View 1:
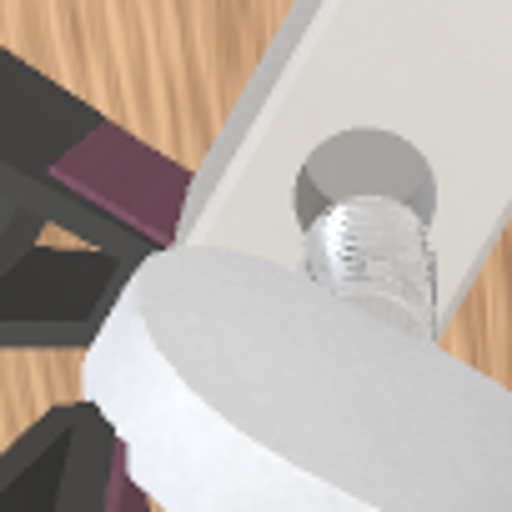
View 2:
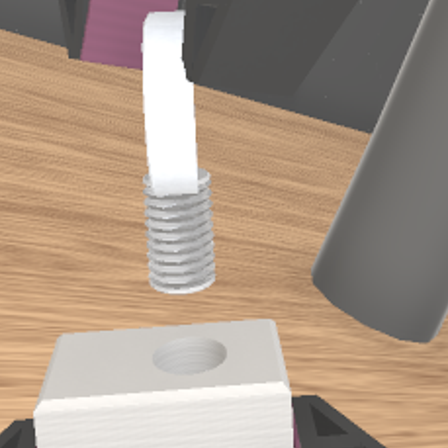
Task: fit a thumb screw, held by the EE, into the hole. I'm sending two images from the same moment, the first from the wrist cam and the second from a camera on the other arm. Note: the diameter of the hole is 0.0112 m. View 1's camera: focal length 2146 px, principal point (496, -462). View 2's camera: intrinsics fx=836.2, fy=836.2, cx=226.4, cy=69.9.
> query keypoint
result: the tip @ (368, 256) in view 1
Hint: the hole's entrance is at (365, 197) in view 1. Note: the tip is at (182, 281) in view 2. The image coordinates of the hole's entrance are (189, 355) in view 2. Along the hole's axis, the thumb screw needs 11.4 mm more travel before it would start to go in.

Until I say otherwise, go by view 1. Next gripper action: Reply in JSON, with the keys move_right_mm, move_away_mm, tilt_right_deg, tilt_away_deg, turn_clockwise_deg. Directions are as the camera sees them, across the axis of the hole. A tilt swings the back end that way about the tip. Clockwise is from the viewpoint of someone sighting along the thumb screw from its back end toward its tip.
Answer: {"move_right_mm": -0.5, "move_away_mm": 0.1, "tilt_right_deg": 0, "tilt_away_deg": -1, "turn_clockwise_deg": 0}
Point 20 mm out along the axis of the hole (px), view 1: (358, 309)
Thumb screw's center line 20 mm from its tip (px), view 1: (360, 389)
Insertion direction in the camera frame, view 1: [-0.04, -0.08, 1.00]
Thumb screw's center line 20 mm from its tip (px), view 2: (175, 148)
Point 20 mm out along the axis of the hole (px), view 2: (180, 225)
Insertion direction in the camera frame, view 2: [0.06, 0.99, 0.16]
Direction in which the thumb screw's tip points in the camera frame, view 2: [0.05, 0.99, 0.16]
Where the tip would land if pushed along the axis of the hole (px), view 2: (187, 353)
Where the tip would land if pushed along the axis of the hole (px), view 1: (371, 196)
